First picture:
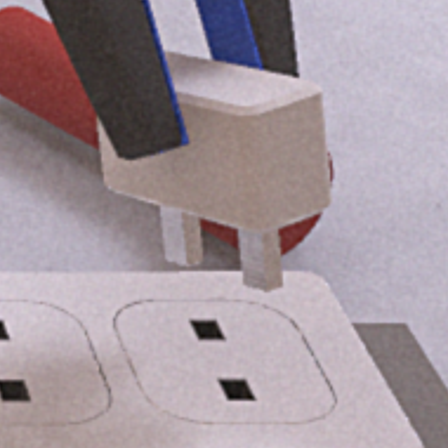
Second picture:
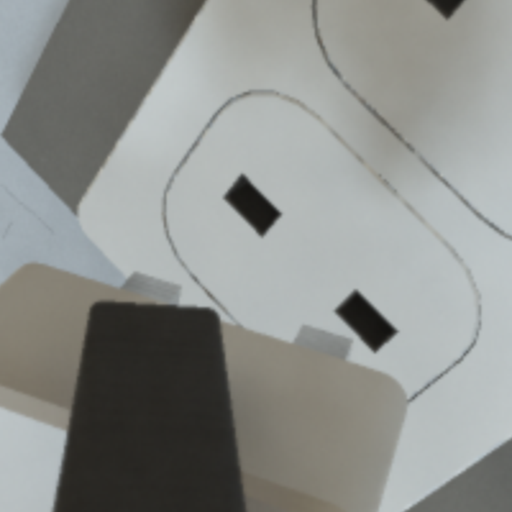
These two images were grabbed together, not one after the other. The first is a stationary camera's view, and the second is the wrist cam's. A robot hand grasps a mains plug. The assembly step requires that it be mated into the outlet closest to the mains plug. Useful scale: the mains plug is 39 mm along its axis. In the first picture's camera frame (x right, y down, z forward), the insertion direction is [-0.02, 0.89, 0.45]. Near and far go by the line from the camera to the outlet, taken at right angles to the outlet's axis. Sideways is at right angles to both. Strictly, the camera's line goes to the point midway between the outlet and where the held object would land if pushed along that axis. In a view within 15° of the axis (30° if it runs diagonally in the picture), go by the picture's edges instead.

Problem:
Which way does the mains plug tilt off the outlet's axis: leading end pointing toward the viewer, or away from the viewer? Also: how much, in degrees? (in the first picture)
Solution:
Toward, 7°
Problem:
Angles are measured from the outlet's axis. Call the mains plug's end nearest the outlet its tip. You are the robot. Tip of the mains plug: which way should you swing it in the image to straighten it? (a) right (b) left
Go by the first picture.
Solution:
b
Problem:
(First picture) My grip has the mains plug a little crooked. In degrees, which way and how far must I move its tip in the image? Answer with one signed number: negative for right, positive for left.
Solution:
13°
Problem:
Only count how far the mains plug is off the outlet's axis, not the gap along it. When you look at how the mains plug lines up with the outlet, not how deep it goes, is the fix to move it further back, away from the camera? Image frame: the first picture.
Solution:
Yes
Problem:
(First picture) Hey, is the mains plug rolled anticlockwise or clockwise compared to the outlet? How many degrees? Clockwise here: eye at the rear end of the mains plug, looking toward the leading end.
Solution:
Anticlockwise, 27°
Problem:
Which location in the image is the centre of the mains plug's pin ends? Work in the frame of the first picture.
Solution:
(223, 274)
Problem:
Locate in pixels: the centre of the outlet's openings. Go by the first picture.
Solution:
(221, 359)
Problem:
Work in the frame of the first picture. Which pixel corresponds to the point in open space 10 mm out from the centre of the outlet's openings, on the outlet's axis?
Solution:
(228, 314)
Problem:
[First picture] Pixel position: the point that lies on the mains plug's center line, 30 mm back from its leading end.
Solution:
(207, 123)
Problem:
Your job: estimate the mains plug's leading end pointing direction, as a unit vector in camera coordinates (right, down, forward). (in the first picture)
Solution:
[0.16, 0.95, 0.27]
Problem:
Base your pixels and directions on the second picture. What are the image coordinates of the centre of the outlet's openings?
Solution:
(308, 262)
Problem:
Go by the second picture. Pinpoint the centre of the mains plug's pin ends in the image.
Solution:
(240, 316)
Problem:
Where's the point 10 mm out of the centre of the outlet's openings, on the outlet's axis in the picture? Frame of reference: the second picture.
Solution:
(269, 295)
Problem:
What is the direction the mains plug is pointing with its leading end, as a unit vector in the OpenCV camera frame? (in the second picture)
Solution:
[0.36, -0.42, 0.83]
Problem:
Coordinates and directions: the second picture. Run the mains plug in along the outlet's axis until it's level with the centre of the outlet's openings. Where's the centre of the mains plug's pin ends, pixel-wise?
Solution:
(316, 252)
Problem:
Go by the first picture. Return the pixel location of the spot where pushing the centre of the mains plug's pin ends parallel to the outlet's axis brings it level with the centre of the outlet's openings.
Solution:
(210, 359)
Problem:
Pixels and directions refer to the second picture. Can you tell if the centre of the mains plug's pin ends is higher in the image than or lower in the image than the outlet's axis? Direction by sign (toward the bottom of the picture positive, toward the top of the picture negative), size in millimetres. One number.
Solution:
-0.3
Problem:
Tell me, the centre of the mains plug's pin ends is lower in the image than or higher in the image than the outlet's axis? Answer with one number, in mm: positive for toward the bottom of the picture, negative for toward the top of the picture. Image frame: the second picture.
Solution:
-0.3
